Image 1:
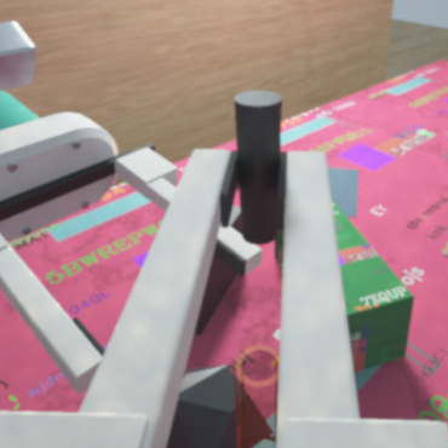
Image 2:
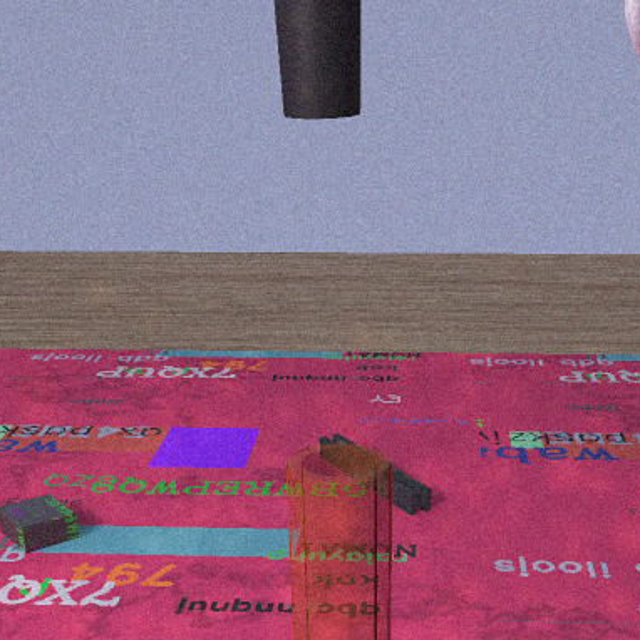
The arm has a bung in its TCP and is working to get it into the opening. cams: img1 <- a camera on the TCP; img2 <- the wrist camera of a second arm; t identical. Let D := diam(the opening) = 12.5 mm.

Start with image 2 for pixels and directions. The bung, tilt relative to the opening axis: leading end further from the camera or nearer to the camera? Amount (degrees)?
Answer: further, 1°
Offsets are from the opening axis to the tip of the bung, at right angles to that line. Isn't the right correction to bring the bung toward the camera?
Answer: No
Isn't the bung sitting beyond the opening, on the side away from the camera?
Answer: No
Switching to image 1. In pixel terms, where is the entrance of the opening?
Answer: (259, 365)
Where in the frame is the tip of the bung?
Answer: (259, 234)
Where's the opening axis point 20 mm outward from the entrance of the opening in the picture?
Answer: (259, 321)
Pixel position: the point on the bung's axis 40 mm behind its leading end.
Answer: (258, 111)
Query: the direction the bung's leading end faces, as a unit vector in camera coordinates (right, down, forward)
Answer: [-0.01, 0.93, 0.36]
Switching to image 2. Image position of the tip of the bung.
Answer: (322, 114)
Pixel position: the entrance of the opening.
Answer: (339, 461)
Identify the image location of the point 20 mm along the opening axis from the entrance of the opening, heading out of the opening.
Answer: (337, 342)
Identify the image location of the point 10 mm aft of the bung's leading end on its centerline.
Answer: (319, 34)
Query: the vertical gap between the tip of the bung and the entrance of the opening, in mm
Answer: 52.9 mm
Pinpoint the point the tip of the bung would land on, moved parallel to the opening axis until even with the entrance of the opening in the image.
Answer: (329, 464)
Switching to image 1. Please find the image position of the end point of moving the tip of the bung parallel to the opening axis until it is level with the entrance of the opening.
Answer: (260, 360)
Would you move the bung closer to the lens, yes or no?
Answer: Yes
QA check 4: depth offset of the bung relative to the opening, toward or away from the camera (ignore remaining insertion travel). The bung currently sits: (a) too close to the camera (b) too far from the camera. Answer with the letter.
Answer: b
